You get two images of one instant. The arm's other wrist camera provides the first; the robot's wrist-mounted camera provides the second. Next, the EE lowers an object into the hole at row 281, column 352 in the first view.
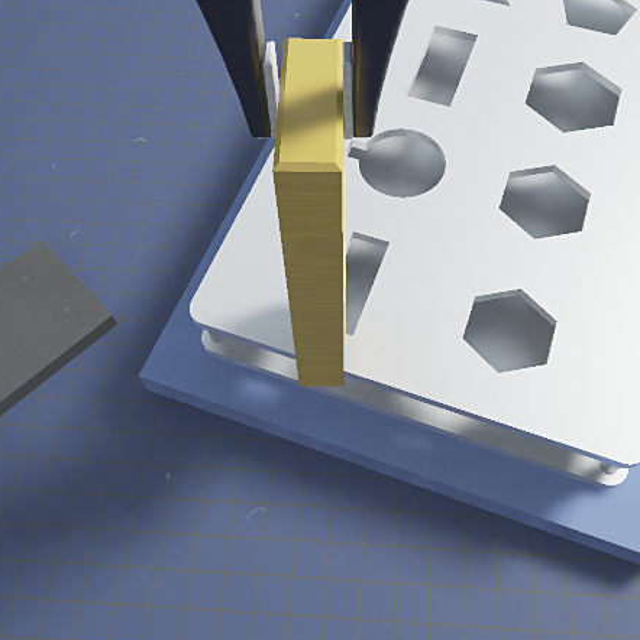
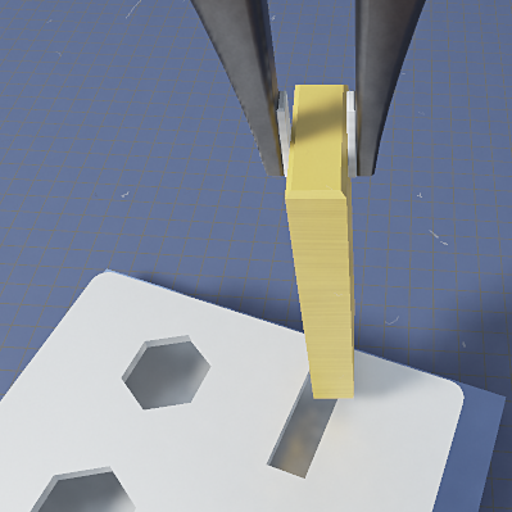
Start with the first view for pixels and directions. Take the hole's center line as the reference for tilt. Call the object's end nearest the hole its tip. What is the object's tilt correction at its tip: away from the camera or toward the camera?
The tip needs 2° away from the camera.
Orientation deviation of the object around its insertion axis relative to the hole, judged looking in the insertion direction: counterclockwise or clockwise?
counterclockwise
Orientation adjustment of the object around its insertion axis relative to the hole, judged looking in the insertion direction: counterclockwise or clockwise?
clockwise
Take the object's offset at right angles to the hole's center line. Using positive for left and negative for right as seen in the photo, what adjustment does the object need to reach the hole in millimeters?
-10 mm
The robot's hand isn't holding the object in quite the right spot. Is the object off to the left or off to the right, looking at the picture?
It's off to the left.
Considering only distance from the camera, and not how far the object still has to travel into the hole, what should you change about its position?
Move it farther from the camera
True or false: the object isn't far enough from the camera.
True
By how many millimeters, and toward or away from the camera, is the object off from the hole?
20 mm toward the camera.
